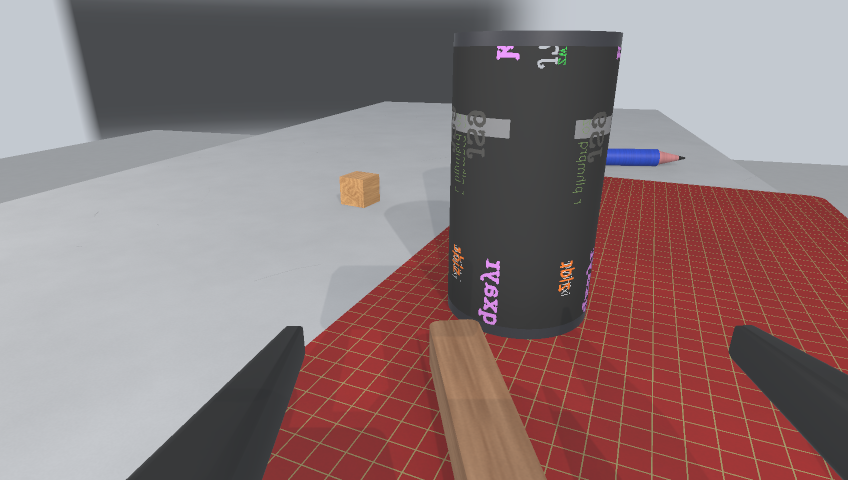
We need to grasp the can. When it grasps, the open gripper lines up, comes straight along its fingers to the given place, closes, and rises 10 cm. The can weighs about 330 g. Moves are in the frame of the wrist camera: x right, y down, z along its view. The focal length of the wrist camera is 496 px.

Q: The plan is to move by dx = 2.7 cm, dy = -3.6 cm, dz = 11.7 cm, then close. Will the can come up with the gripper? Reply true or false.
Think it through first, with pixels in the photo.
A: Open fingertips: (429, 203) and (626, 203)
Their height above the table: 5.3 cm
Way in: clear.
The fingers overlap it by 2.5 cm from their tips.
Width at the pads: 6.2 cm
Once gripped, the pads press on it about 15° from head-on.
Weight: about 330 g
Center of mass: (524, 181)
The pads can hold that.
Answer: true
